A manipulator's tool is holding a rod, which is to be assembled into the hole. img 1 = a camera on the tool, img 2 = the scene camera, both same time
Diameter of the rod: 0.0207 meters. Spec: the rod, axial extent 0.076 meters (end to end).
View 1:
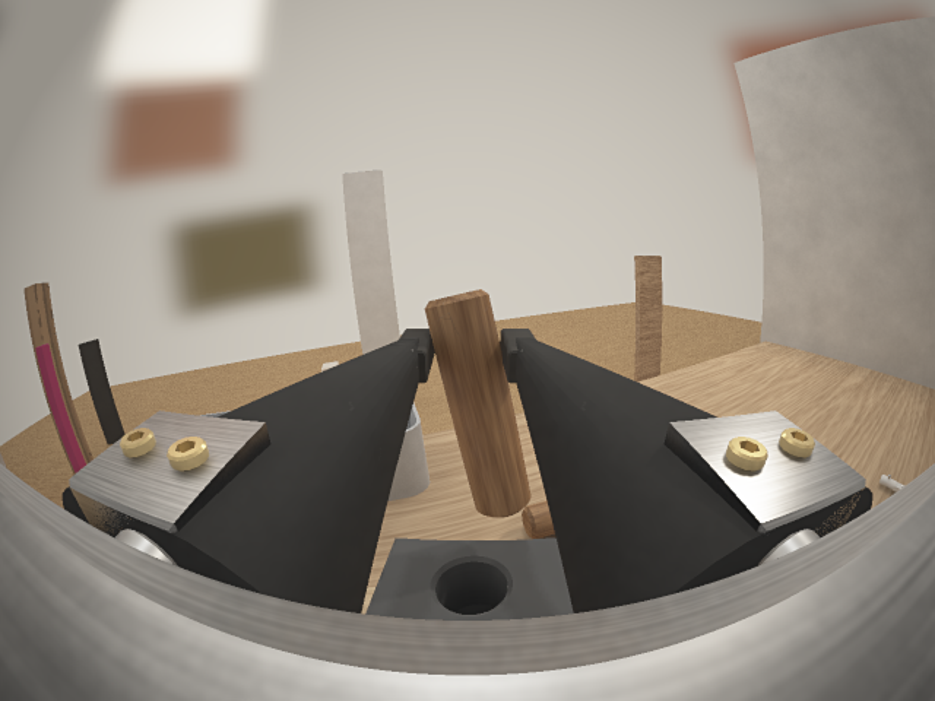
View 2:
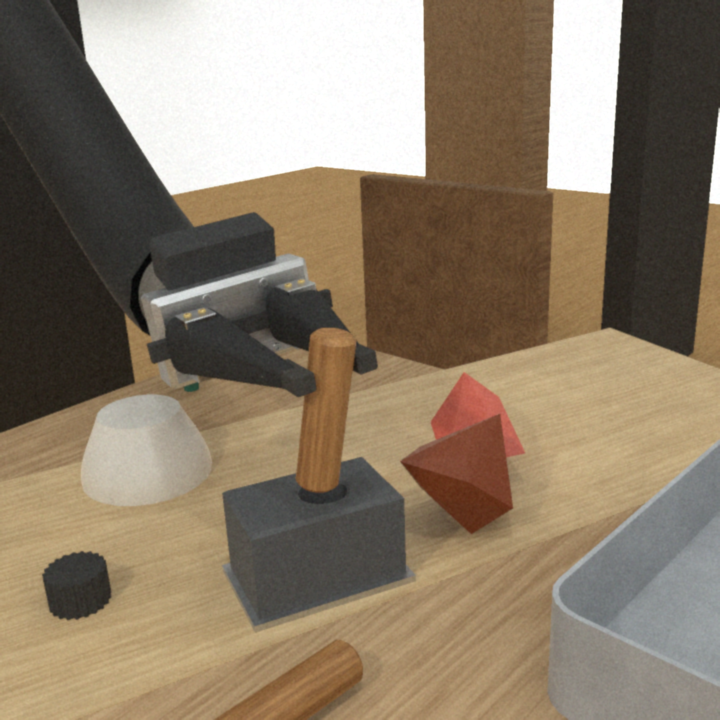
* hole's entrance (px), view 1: (471, 584)
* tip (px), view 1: (503, 504)
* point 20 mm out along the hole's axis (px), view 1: (465, 545)
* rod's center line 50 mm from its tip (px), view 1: (473, 375)
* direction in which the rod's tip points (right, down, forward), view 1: [0.22, 0.96, 0.16]
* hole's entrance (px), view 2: (322, 489)
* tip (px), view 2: (316, 483)
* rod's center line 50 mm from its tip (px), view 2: (327, 388)
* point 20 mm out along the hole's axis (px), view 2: (320, 454)
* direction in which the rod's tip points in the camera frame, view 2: [-0.12, 0.92, 0.37]
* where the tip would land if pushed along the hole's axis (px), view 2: (319, 516)
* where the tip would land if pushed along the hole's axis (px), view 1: (505, 539)

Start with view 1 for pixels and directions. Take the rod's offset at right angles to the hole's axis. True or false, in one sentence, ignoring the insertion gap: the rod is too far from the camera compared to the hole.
True, it is too far from the camera.

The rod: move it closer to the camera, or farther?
Closer

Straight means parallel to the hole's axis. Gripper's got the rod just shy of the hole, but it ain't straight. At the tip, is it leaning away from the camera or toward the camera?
Toward

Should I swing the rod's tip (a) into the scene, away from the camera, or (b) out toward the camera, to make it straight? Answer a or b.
a

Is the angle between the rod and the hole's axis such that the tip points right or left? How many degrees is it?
right, 8°

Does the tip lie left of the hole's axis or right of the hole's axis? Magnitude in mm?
right, 14.1 mm

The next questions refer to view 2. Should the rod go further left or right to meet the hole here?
right

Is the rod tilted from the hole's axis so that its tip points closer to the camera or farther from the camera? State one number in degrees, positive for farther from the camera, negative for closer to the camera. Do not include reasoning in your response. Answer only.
+1
